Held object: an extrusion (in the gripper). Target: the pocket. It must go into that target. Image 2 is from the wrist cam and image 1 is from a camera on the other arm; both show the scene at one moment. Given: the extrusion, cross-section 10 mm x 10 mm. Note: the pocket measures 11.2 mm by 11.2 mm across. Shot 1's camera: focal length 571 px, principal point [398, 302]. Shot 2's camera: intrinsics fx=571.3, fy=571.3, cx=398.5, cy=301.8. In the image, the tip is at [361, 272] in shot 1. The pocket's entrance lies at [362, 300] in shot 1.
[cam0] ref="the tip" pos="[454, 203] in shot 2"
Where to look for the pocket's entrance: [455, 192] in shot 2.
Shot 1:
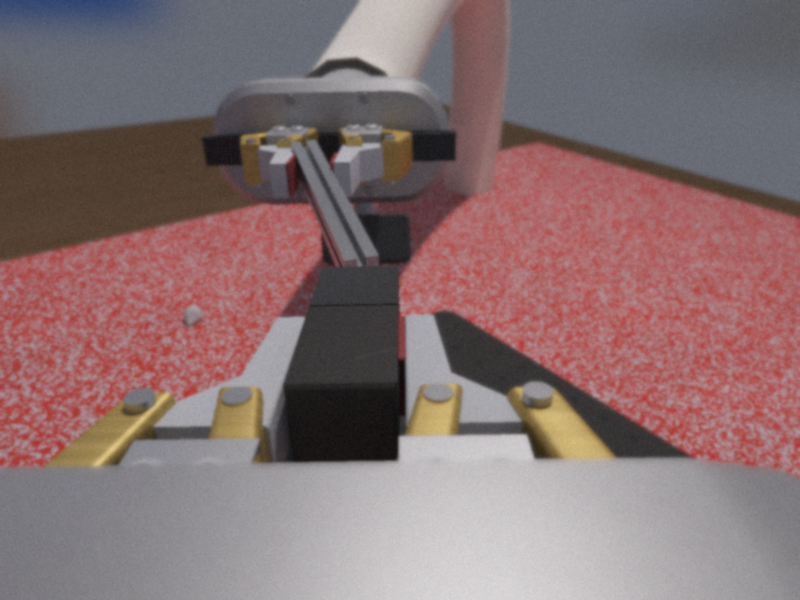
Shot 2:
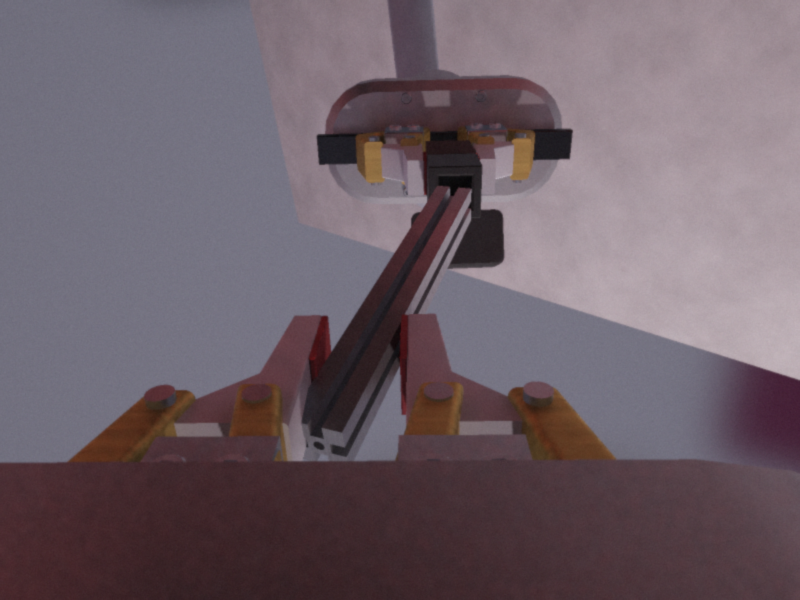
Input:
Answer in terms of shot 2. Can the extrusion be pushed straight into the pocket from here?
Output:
Not yet. Swing the extrusion's rear end 18° right and 12° up in the image, pivoting on its tip. Shift the extrusion 2.3 mm right and 4.2 mm down in the image. Then guide it straight in.

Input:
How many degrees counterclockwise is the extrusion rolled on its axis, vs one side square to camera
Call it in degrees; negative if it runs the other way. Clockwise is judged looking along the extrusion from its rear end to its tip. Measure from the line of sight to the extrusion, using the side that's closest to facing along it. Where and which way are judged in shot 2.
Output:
26

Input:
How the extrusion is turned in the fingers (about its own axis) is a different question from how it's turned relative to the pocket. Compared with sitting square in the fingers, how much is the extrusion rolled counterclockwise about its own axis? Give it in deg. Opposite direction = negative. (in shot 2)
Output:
2
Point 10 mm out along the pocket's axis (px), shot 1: [365, 283]
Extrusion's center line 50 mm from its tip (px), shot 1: [325, 197]
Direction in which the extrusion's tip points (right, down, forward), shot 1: [0.31, 0.58, -0.76]
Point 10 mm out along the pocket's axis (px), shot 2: [457, 200]
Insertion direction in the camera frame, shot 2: [0.02, -0.43, 0.90]
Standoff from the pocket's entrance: 28.0 mm
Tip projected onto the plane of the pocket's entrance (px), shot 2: [448, 180]
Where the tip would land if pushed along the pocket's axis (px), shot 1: [354, 315]

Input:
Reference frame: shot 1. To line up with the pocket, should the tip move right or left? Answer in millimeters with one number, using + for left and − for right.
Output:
-1.3
